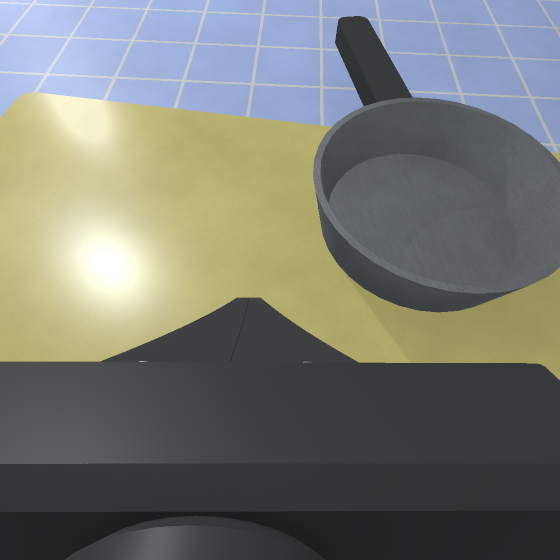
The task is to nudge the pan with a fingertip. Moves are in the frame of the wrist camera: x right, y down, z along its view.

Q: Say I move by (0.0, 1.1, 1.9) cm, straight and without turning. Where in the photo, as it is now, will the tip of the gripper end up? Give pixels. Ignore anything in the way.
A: (251, 322)

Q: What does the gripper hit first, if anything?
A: Nothing
